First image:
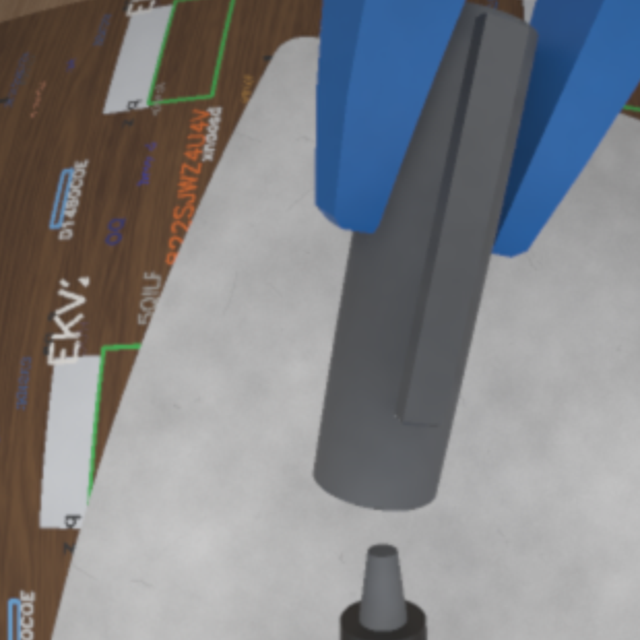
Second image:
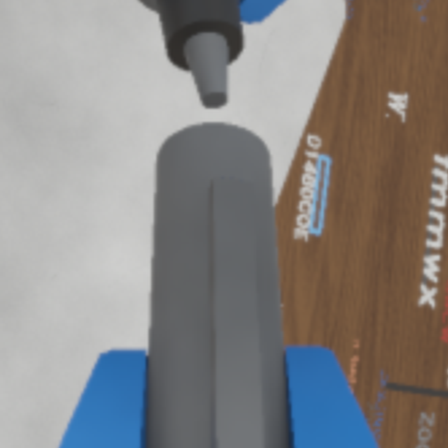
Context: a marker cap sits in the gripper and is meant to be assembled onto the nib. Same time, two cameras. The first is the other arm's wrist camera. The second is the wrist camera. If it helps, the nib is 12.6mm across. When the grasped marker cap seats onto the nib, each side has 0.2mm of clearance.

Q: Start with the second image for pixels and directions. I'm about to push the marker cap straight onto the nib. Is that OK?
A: No. Tilt the marker cap's tail end 6 deg right and 9 deg to the far side, pivoting on its leading end. Move the marker cap 1.6 mm right and 3.6 mm to the near side. Then slide it straight on.
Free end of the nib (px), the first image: (382, 550)
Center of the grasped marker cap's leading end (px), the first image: (374, 483)
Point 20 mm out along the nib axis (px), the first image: (381, 390)
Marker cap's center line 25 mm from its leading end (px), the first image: (413, 284)
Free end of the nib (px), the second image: (214, 100)
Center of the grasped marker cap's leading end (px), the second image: (213, 161)
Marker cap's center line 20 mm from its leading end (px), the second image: (215, 284)
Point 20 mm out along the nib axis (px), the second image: (237, 227)
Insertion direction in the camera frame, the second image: [-0.14, -0.85, 0.51]
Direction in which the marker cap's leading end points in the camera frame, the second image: [-0.01, -0.77, 0.63]
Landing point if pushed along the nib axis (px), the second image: (206, 118)
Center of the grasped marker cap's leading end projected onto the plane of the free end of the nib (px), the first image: (375, 537)
